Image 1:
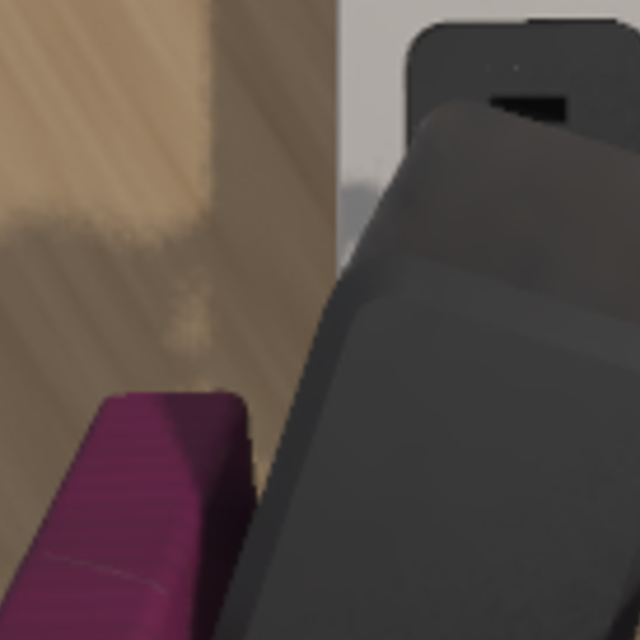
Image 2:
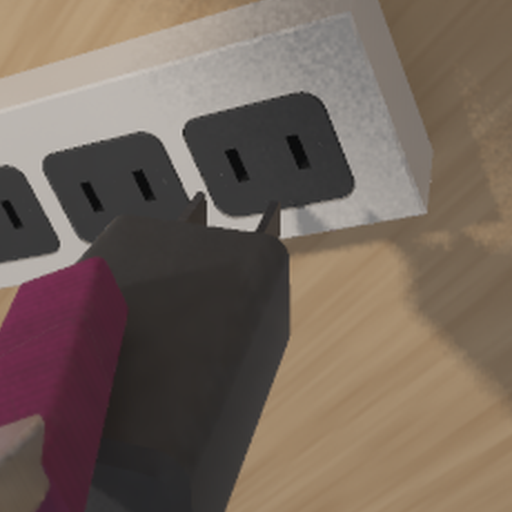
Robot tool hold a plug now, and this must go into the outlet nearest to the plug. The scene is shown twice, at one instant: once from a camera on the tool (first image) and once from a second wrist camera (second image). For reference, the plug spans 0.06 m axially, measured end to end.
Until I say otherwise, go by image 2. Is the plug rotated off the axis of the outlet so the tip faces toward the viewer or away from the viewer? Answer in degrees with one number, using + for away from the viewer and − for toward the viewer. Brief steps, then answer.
Tip at (239, 212)
30 mm back along its center line: (172, 325)
If it were straight, that would be at (179, 345)
The difference has a component of 13.9 px toward the viewer
At about 5.4 px/mm, that's 13.9 / 5.4 = 2.6 mm
Its tail end leans asin(2.6 / 30) = 5° that way, so its tip points away from the viewer
Answer: 5

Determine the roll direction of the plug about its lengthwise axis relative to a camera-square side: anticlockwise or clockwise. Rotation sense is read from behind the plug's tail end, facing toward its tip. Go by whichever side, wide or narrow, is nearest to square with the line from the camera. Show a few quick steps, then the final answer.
Across its tip, its midline runs from (199, 207) to (280, 217)
Square to the camera, that would run from (203, 189) to (276, 235)
So it's rolled about 28° anticlockwise
Answer: Anticlockwise

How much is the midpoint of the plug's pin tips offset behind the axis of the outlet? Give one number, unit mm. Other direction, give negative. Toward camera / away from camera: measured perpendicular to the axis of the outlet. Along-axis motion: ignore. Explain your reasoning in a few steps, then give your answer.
Image 2: tip at (239, 212), outlet at (267, 158)
Image 1: tip at (511, 239), outlet at (529, 180)
Let g be the gap along the axis, d the offset away from image 2's camera, and s the offset to the right in image 2
s ≈ -0.7 mm
In image 2 it looks 9.9 mm out along the axis: 0.58 g + 0.82 d = 9.9
In image 1 it looks 1.5 mm across the axis (right is positive): -0.99 d - 0.13 s = 1.5
Solving: g = 19.1 mm, d = -1.4 mm
Answer: -1.4

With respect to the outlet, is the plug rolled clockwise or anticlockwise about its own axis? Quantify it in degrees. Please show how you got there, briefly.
Across its tip, its midline runs from (199, 207) to (280, 217)
Matched to the outlet, that would run from (202, 219) to (278, 204)
So it's rolled about 19° clockwise
Answer: 19 deg clockwise

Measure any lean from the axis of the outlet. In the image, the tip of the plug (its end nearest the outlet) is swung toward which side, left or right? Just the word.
right

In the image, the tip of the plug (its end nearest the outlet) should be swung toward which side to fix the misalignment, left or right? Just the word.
left

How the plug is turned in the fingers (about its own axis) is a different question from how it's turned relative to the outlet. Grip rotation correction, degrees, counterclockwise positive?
+19°
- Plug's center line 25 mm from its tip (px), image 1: (491, 341)
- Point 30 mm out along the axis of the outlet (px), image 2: (221, 262)
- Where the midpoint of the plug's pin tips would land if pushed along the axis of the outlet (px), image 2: (266, 151)
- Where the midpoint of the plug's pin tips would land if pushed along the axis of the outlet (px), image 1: (545, 184)

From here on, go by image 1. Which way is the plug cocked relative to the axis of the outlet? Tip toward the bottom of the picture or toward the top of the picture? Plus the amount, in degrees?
0 deg
